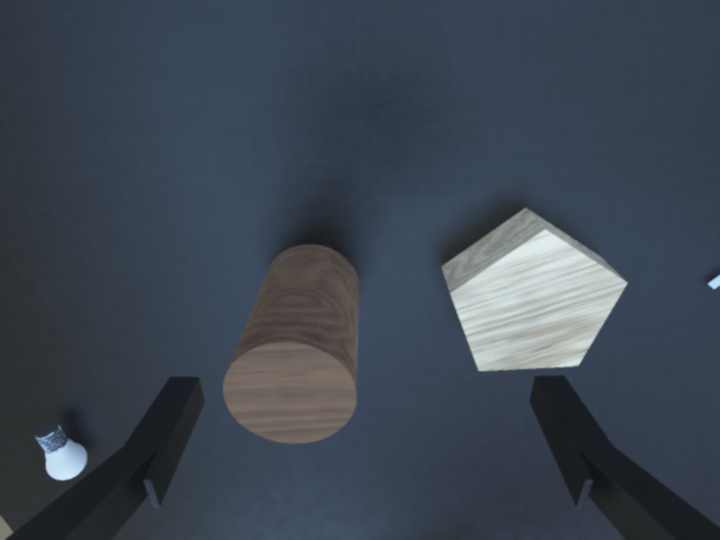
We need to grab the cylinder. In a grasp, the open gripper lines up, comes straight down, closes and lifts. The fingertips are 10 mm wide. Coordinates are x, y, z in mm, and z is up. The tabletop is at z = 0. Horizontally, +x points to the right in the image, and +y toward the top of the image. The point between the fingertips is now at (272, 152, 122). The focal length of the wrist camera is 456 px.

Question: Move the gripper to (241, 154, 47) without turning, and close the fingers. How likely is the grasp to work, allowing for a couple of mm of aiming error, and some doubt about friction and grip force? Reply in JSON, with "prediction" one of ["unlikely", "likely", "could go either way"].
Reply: {"prediction": "unlikely"}

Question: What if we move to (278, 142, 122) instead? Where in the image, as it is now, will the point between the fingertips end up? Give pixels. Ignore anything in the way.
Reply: (385, 413)

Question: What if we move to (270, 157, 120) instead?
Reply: (358, 368)
